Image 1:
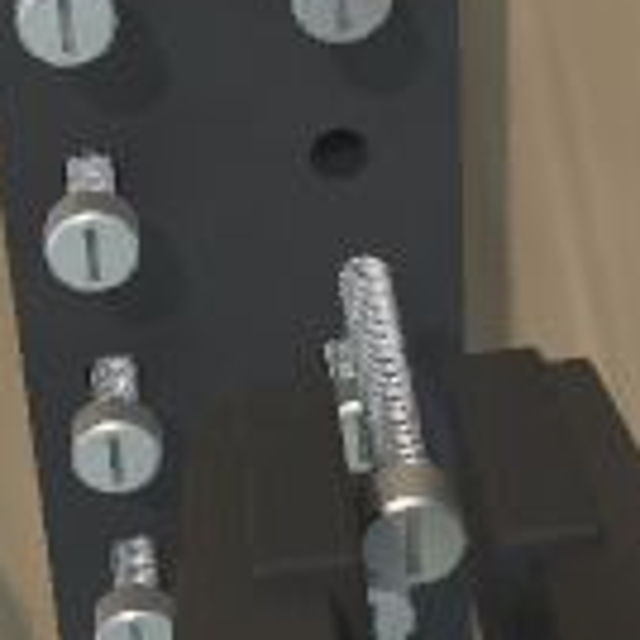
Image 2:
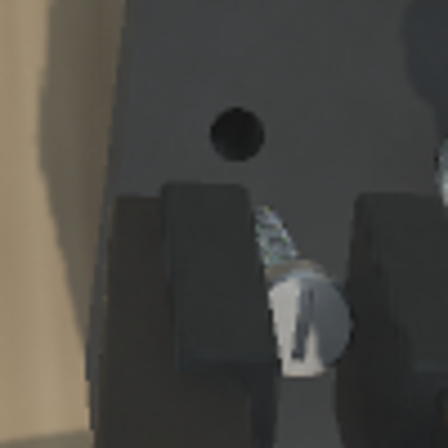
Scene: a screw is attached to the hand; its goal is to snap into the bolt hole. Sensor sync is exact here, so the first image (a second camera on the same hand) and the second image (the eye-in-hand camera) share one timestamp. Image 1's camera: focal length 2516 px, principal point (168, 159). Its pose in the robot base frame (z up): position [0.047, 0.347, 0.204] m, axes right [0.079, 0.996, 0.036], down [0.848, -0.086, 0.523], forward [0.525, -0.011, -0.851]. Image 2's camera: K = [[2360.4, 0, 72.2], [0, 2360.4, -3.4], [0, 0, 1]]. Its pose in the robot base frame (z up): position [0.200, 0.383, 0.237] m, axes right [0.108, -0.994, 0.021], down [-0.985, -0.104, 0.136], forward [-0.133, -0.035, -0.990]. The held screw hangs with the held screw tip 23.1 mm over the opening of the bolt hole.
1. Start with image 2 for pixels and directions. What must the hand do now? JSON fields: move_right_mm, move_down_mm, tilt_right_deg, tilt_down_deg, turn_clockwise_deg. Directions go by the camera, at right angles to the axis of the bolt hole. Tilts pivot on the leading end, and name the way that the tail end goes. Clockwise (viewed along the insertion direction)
{"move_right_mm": 0.2, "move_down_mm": -3.4, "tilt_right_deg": 0, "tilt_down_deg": 1, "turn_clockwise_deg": 0}
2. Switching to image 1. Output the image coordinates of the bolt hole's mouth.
(339, 154)
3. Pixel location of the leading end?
(363, 275)
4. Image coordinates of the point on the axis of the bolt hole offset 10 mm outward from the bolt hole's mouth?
(351, 218)
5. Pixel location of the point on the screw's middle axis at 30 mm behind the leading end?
(411, 536)
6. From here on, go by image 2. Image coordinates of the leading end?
(259, 229)
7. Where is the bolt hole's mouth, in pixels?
(236, 135)
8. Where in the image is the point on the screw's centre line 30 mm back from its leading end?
(300, 321)
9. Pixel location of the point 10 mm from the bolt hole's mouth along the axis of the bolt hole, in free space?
(247, 157)
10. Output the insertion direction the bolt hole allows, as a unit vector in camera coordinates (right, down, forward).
[-0.02, -0.14, 0.99]
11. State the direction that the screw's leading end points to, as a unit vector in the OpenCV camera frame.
[-0.02, -0.12, 0.99]
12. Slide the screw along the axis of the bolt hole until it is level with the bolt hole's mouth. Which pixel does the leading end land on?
(234, 170)
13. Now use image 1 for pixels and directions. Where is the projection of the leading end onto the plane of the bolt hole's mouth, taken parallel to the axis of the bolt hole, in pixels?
(335, 120)
